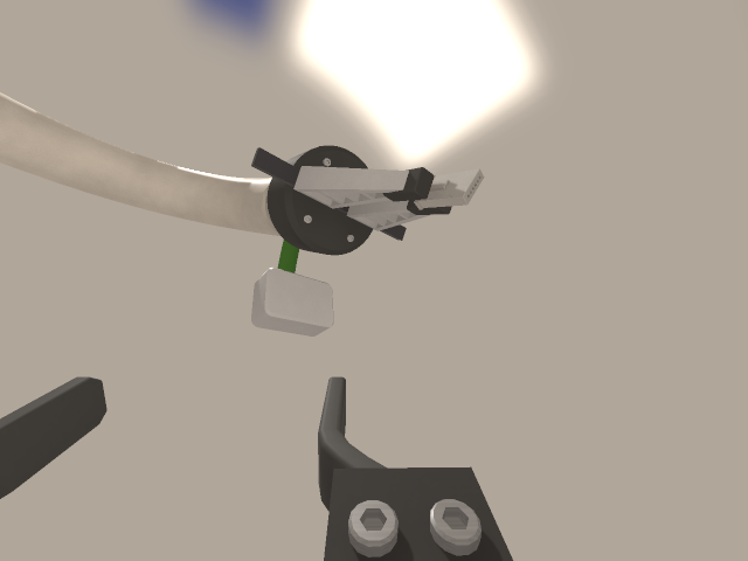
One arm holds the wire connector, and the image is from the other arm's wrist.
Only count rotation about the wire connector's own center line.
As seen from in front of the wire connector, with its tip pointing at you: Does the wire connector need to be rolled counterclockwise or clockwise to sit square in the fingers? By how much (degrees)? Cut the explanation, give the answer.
Counterclockwise, 19°

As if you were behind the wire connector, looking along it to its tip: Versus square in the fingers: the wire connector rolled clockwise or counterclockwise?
Counterclockwise

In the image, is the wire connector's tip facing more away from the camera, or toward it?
Toward

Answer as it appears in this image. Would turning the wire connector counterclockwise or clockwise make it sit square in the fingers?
Counterclockwise
